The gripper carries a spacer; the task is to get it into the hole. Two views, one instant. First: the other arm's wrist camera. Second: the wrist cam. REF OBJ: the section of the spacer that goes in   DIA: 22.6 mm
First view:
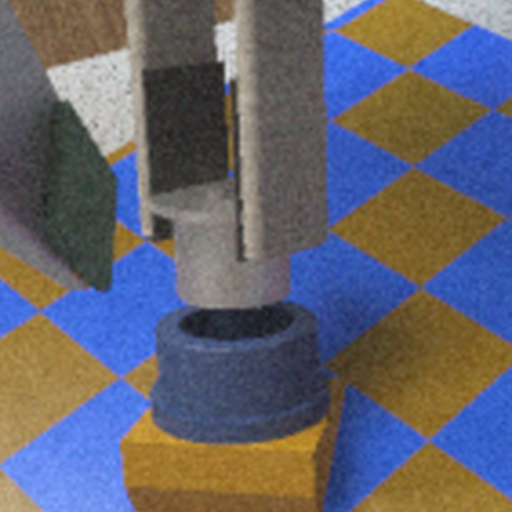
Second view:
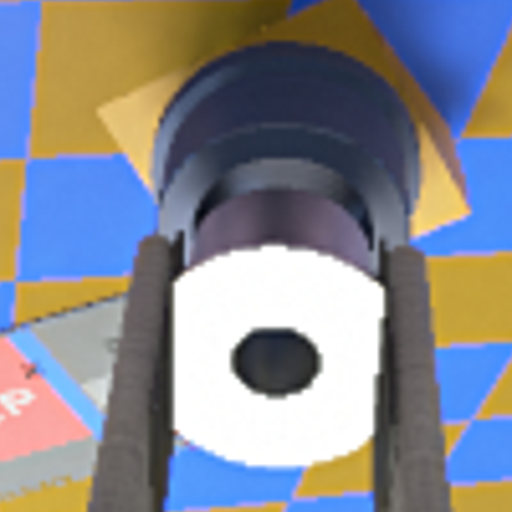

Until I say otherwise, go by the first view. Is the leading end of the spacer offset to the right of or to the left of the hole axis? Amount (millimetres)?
0.2 mm left
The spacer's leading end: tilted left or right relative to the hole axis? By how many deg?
0 deg
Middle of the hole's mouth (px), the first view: (236, 321)
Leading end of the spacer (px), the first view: (234, 291)
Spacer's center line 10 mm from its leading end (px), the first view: (232, 243)
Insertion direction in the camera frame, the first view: [0.00, 0.95, 0.32]
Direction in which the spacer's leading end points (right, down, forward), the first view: [0.00, 0.95, 0.32]
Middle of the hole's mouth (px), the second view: (282, 237)
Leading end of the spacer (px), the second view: (280, 265)
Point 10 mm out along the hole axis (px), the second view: (280, 281)
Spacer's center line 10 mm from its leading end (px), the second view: (278, 312)
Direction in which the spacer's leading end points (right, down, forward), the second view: [0.06, -0.55, 0.83]
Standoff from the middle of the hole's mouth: 6.3 mm
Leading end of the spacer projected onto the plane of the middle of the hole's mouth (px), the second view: (281, 238)
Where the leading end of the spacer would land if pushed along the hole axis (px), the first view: (235, 321)
